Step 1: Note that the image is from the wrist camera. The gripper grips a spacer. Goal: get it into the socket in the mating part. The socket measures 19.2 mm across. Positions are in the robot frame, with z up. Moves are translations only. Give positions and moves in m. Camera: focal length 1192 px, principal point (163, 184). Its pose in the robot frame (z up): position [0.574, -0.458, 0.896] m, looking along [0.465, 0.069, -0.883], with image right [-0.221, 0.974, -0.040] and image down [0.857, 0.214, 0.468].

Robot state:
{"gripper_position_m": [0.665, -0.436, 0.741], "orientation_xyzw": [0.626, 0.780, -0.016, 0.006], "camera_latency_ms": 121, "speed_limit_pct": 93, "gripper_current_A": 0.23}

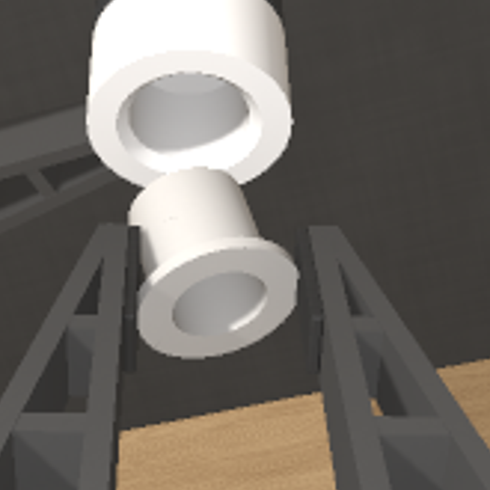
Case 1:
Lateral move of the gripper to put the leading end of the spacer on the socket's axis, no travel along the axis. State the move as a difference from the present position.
[-0.009, -0.001, 0.003]
